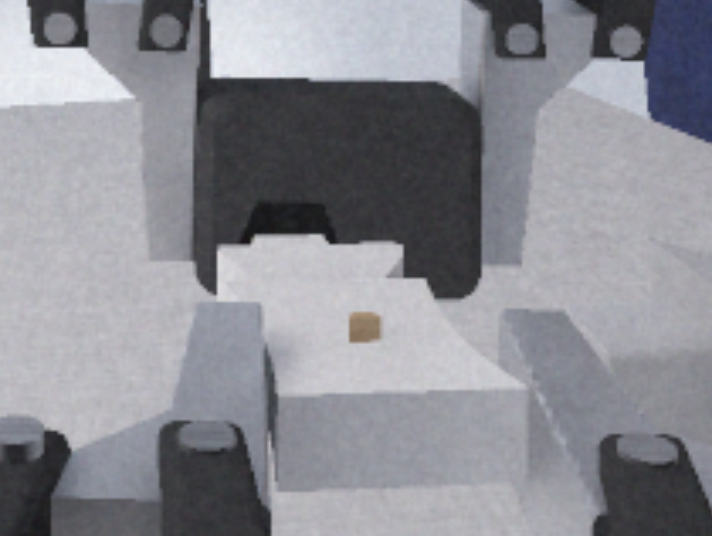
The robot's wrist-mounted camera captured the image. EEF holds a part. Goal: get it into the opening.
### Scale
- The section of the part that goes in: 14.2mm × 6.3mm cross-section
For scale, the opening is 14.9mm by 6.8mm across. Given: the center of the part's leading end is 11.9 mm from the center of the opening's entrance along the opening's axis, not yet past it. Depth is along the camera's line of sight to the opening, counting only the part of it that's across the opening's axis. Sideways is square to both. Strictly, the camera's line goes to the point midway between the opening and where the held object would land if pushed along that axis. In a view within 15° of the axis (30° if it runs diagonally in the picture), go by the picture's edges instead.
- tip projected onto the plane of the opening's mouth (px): x=278, y=234
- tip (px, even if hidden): x=287, y=258
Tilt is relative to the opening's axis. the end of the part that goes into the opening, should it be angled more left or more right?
right
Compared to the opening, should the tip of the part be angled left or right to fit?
Right.
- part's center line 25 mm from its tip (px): x=328, y=322
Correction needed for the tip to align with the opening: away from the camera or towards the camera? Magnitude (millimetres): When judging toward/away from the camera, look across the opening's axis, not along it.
0 mm
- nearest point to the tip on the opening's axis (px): x=299, y=251
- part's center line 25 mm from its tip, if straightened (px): x=309, y=323
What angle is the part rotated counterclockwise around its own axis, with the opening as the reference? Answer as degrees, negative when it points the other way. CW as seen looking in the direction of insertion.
1
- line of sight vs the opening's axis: 16°
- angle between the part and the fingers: 10°
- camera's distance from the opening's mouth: 20.6 cm
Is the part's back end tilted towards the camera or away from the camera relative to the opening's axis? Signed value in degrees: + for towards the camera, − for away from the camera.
-2
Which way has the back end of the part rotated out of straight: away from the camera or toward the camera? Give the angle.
Away from the camera, 2°
